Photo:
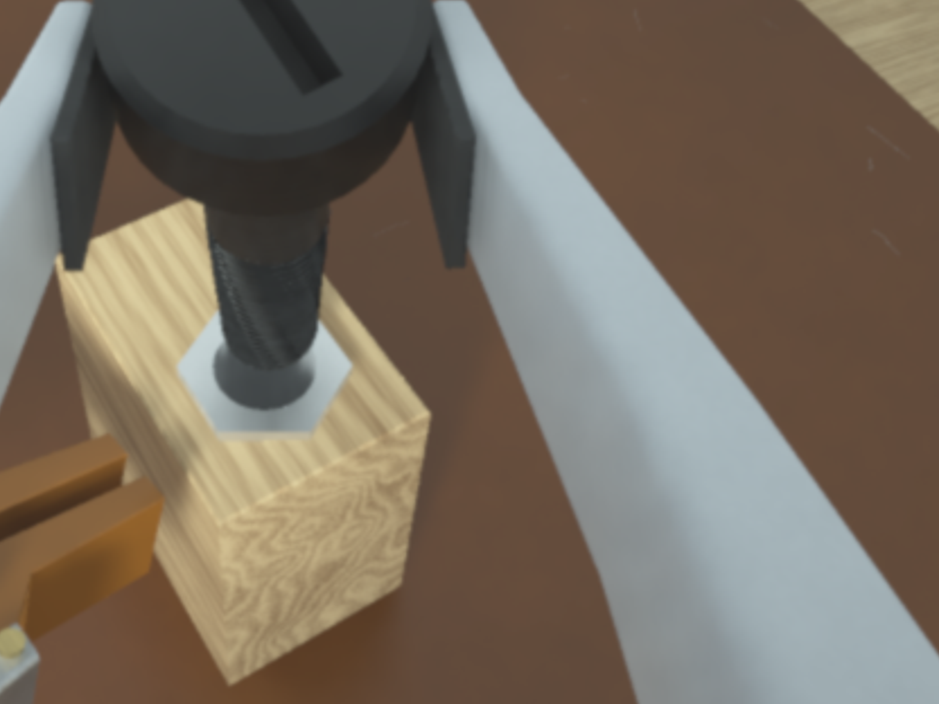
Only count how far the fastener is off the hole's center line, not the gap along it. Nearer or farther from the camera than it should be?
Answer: farther

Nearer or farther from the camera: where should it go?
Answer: nearer

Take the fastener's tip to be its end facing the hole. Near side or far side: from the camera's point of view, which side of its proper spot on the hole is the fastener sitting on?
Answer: Far side

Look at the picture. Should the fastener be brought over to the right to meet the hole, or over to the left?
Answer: left

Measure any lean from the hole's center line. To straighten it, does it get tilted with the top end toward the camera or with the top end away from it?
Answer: Top away

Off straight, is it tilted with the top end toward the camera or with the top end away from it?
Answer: Top toward
